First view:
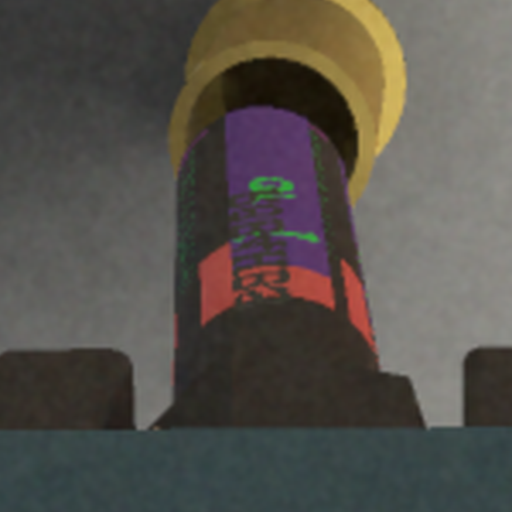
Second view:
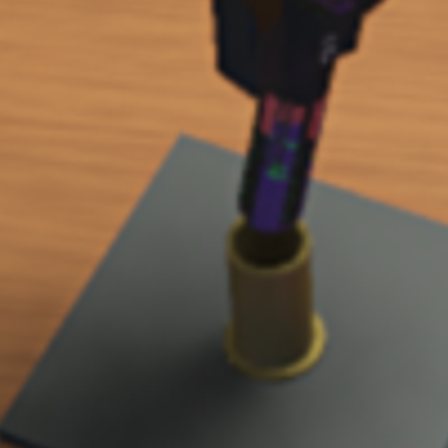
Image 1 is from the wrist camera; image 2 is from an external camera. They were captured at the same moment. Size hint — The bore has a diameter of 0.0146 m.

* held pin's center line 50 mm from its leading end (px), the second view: (304, 45)

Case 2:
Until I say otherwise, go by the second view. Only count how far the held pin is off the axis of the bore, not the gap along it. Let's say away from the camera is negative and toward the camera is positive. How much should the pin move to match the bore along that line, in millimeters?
-1 mm
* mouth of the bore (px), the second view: (268, 240)
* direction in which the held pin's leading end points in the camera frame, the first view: [-0.12, -0.39, 0.91]
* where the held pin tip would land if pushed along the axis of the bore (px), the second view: (272, 244)
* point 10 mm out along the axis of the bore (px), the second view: (266, 210)

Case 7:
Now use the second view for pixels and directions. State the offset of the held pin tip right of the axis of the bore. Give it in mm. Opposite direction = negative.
1
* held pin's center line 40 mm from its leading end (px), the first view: (278, 393)
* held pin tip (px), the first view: (261, 188)
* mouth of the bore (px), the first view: (272, 143)

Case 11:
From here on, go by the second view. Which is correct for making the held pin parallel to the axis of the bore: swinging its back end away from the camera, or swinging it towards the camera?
away

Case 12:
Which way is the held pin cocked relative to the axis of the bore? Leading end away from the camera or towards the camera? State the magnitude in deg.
away, 2 degrees
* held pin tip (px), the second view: (270, 204)
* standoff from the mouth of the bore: 13 mm
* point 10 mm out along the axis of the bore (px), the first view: (263, 165)

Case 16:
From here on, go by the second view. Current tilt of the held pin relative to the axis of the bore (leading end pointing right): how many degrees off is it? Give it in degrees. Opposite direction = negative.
-9

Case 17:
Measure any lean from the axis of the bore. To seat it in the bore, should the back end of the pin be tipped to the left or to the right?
left
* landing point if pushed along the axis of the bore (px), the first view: (273, 157)

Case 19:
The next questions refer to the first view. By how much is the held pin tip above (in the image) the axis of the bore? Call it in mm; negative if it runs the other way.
-1
